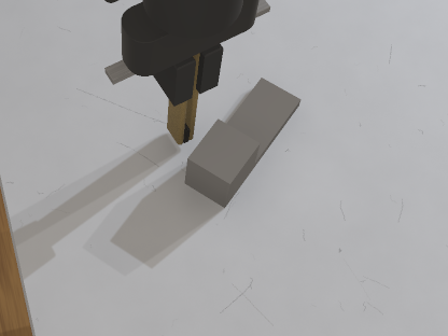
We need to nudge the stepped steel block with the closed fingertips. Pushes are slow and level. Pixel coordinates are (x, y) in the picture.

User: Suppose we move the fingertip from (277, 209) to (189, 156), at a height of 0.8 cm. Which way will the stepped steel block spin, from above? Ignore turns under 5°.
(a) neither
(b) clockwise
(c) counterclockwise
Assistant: b
